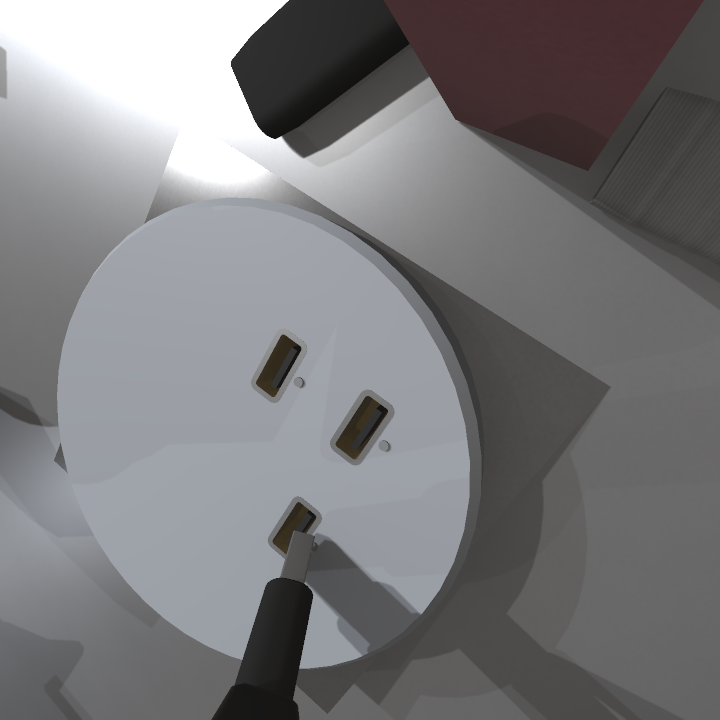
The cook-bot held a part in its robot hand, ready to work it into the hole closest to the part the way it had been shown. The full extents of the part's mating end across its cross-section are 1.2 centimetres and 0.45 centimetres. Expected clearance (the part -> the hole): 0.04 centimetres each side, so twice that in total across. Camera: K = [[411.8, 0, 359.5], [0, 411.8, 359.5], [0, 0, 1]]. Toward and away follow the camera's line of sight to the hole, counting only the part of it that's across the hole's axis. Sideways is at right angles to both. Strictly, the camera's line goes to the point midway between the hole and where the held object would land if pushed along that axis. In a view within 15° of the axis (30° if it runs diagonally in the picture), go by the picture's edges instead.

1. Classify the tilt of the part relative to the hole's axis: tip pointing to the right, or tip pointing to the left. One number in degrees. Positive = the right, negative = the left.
-21
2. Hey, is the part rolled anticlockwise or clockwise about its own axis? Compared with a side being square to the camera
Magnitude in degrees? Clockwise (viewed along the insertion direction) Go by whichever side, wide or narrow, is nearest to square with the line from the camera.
2° clockwise
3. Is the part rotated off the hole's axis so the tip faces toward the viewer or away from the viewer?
toward
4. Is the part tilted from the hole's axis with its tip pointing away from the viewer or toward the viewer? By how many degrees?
6° toward
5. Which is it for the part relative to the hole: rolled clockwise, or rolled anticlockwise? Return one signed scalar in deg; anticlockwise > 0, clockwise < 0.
13
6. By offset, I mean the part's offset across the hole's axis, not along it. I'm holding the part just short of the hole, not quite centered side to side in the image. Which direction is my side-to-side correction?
Leftward.
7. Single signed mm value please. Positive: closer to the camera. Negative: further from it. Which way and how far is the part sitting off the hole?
-1.6
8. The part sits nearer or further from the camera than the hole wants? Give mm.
Further, 1.6 mm.
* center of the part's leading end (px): [298, 551]
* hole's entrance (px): [293, 529]
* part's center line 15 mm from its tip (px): [279, 624]
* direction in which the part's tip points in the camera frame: [0.09, -0.43, 0.90]
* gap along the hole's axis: 1.9 mm
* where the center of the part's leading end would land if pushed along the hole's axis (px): [302, 546]
